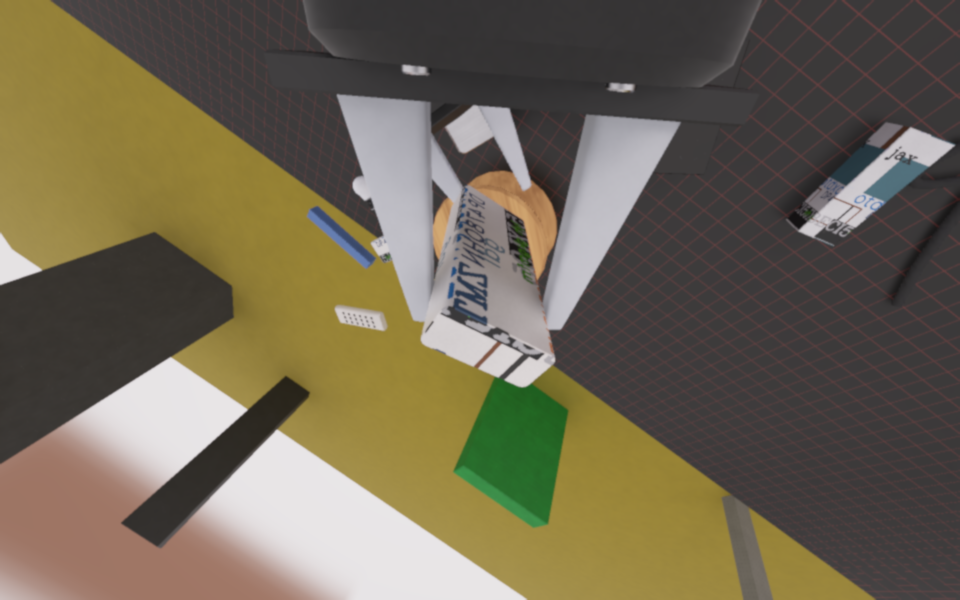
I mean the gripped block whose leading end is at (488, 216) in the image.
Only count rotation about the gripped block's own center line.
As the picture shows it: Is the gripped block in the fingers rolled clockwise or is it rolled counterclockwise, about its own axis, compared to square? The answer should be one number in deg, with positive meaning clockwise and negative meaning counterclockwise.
29
